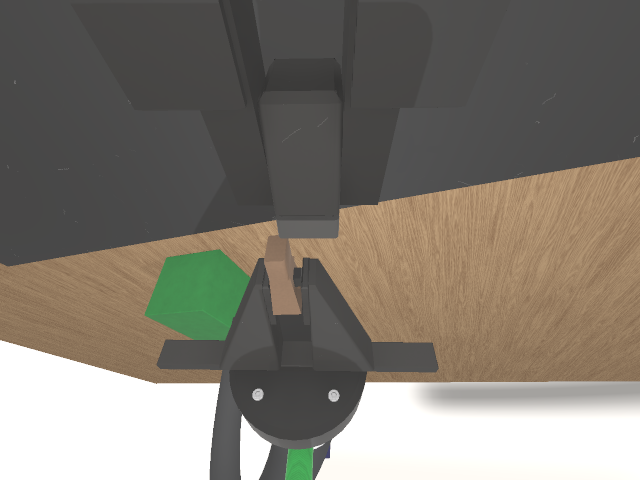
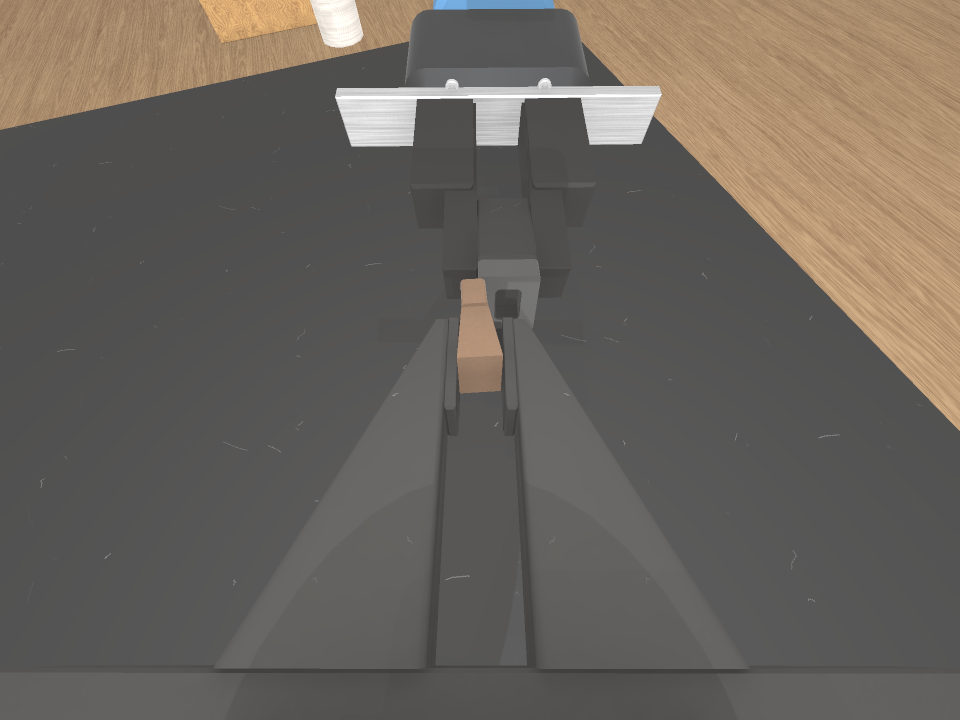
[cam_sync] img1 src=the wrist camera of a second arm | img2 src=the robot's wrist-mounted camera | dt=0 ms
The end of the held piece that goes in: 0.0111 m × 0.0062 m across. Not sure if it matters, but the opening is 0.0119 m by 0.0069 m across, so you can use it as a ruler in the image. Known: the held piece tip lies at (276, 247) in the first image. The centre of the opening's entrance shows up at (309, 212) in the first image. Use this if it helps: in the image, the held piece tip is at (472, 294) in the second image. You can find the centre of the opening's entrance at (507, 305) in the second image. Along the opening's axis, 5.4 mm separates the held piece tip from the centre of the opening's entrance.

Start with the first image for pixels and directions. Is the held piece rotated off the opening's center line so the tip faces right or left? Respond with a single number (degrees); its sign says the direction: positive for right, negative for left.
-3

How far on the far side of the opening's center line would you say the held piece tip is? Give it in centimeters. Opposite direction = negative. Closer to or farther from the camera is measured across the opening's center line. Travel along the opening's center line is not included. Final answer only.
-0.79

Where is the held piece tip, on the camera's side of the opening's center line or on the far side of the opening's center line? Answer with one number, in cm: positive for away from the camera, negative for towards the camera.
-0.79

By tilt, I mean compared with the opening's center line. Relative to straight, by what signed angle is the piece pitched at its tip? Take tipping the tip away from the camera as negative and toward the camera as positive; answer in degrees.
-2°

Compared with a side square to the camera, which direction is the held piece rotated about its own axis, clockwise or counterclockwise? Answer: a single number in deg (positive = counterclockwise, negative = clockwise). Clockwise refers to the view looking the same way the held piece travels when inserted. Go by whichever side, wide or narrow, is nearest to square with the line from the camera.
+17
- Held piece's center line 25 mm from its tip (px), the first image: (288, 296)
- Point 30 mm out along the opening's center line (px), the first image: (313, 272)
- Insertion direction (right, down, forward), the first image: [-0.02, -0.69, -0.73]
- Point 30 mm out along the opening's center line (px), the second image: (514, 393)
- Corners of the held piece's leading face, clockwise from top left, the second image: (460, 279), (484, 278), (484, 308), (462, 309)
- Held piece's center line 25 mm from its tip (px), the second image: (479, 371)
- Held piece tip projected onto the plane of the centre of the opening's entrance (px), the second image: (472, 280)
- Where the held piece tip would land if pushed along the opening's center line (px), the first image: (273, 235)

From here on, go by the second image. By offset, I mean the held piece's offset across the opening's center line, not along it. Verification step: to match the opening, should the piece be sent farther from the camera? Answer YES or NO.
YES

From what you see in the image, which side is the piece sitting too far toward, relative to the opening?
The left

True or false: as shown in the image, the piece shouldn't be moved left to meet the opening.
True
